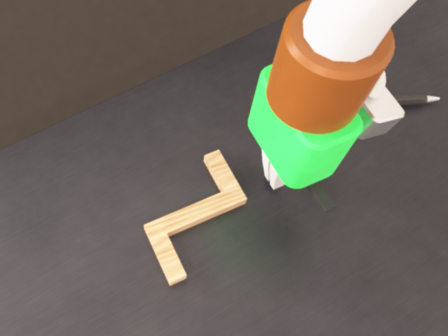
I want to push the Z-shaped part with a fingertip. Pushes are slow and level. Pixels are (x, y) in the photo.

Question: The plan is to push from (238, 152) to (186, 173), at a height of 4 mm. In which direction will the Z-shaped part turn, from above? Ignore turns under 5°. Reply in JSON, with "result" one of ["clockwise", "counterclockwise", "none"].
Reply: {"result": "counterclockwise"}
